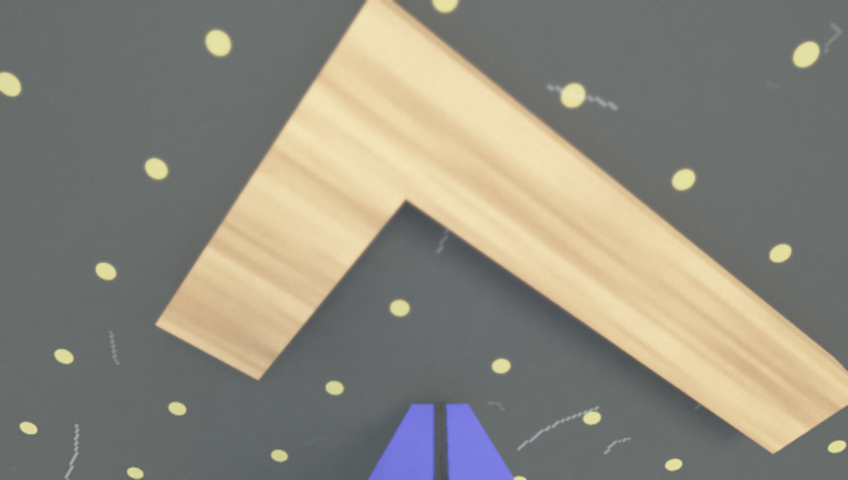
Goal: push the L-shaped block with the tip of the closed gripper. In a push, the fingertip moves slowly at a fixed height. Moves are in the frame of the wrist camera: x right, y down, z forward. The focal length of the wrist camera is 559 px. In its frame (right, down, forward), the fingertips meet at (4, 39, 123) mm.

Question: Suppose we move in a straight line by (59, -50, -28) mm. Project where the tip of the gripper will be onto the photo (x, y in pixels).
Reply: (792, 172)

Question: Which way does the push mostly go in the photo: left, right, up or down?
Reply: right

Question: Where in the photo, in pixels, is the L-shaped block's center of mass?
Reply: (509, 255)

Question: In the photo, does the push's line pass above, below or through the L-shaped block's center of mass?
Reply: Below it

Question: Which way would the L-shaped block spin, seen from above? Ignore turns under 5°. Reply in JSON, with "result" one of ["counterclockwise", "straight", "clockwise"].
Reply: {"result": "counterclockwise"}
